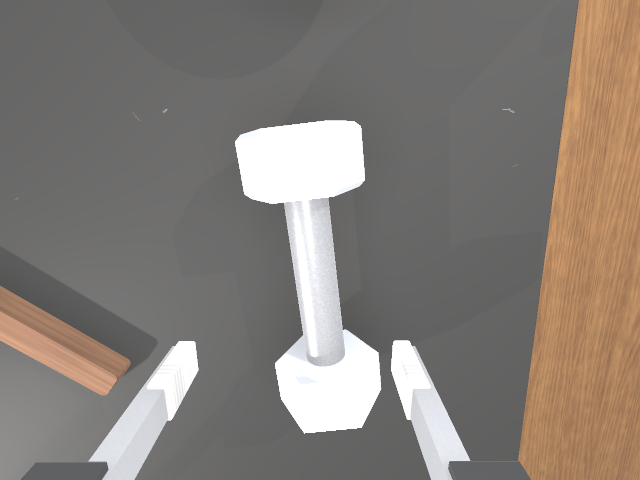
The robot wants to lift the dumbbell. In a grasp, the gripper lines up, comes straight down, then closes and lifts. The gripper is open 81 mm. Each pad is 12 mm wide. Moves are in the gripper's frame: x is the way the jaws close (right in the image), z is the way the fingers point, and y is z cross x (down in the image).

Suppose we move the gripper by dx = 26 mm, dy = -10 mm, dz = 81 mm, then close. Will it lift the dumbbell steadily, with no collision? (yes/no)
yes

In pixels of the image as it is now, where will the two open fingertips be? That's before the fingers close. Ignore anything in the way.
[280, 265] and [405, 265]

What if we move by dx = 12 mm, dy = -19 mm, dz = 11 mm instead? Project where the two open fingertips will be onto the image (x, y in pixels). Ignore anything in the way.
[229, 302] and [416, 301]

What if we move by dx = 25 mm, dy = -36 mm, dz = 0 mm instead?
[251, 276] and [460, 276]
